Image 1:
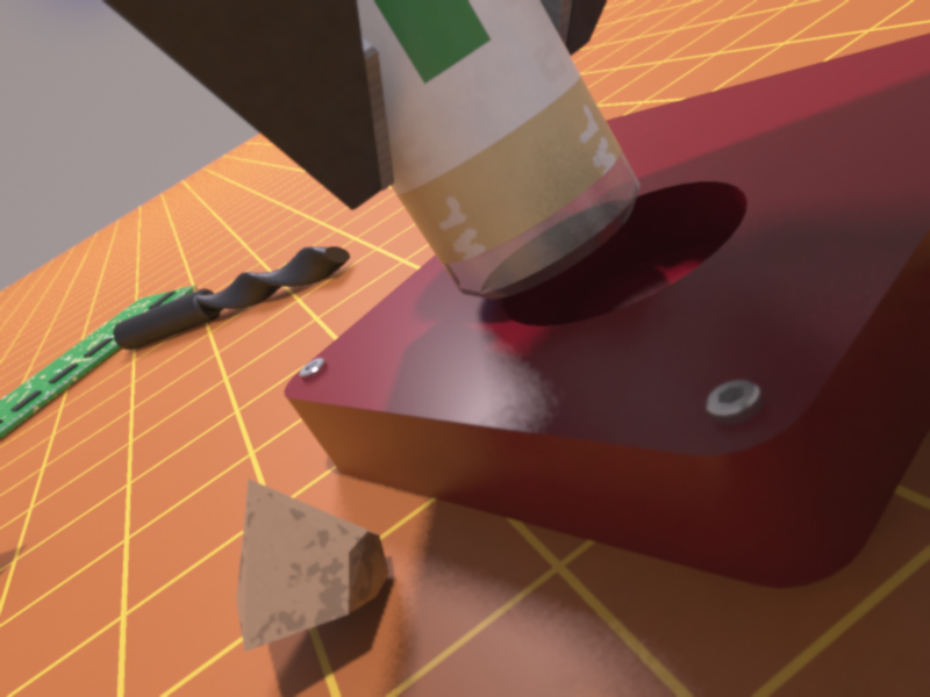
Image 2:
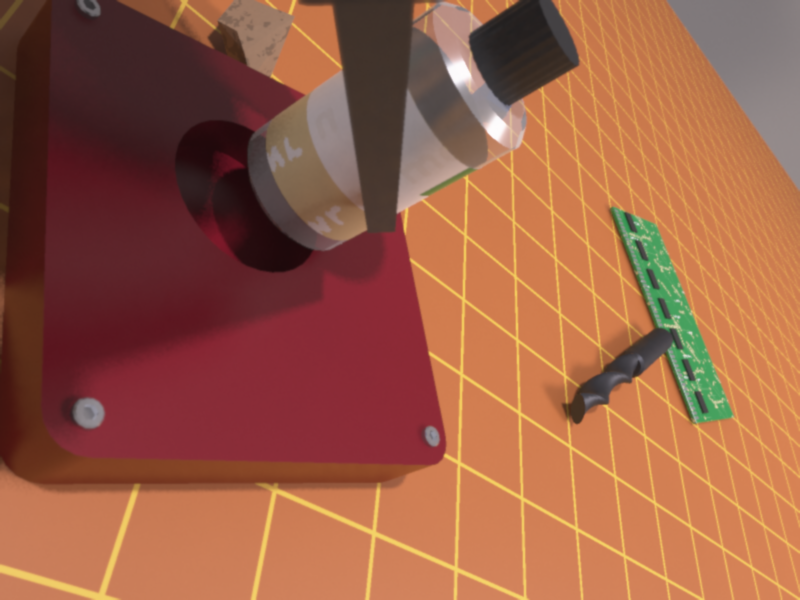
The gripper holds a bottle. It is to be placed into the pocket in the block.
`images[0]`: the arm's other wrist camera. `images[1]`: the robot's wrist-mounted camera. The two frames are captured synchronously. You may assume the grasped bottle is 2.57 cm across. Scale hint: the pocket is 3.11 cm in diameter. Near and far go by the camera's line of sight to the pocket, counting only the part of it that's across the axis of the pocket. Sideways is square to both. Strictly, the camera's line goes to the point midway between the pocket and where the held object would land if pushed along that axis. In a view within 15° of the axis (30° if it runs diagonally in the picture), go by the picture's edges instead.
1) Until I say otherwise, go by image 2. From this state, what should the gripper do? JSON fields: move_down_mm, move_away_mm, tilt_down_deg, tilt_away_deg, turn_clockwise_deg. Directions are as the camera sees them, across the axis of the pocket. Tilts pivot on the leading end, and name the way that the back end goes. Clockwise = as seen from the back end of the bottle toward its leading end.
{"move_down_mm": -4.1, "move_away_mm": -7.0, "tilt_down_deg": -5, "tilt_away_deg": -4, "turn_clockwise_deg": 0}
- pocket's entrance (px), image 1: x=618, y=249
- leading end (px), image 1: x=554, y=248
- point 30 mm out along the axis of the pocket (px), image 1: x=505, y=12
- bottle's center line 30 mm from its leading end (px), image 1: x=423, y=31
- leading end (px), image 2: x=292, y=192
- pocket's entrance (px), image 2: x=252, y=194
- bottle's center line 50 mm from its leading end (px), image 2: x=522, y=49
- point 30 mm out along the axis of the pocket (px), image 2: x=365, y=104
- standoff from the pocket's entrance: 2 mm
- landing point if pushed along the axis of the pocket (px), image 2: x=285, y=197
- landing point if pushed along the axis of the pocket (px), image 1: x=561, y=263
